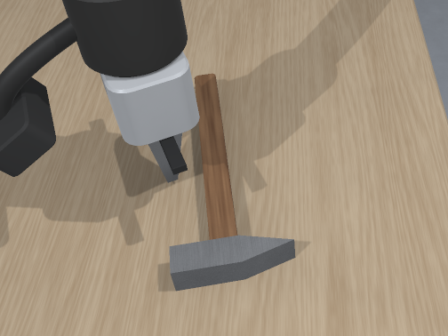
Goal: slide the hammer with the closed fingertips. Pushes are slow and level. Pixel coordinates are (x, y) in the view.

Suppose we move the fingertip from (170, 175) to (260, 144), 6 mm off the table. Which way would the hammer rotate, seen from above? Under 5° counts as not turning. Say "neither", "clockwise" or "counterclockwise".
clockwise
